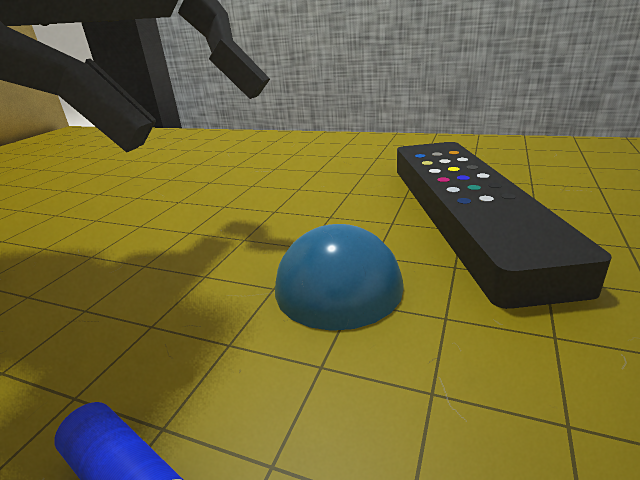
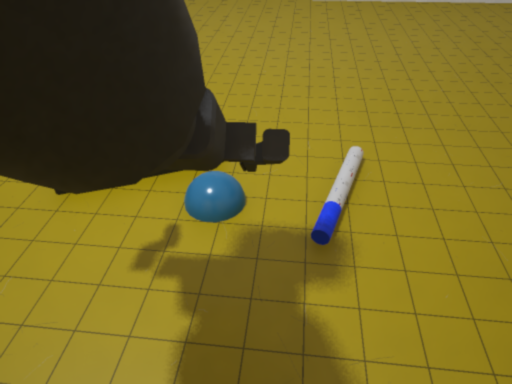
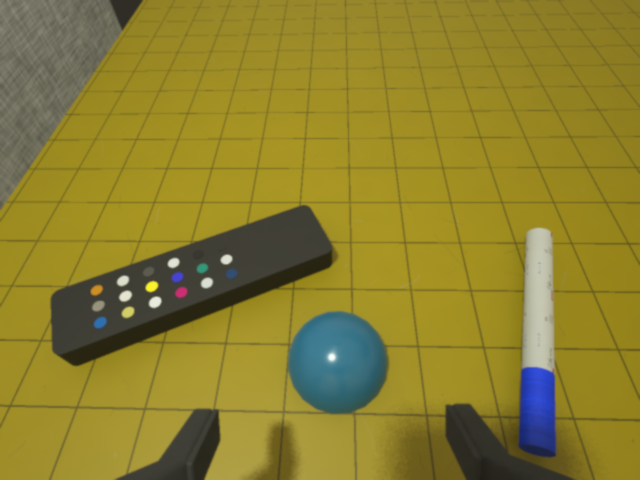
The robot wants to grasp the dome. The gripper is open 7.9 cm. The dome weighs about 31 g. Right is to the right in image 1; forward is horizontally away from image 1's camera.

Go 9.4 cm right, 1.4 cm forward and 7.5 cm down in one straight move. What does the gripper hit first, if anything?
The dome
